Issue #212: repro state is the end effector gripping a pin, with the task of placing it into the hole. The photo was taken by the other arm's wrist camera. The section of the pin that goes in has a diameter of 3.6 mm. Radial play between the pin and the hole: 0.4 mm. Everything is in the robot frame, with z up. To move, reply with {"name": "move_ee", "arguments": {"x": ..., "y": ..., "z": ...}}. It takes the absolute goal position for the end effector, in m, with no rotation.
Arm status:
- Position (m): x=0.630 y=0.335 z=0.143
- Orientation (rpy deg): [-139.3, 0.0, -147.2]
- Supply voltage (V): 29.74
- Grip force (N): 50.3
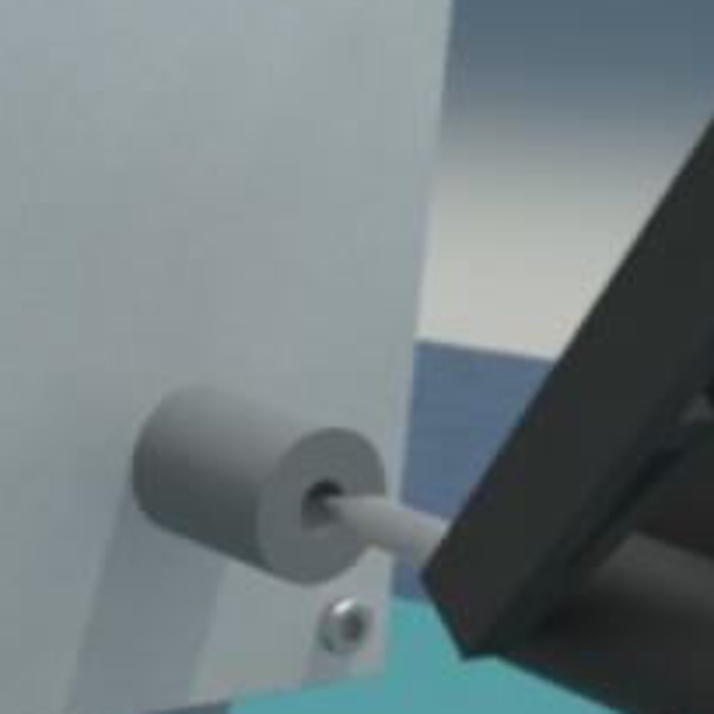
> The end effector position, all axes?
x=0.630 y=0.335 z=0.143
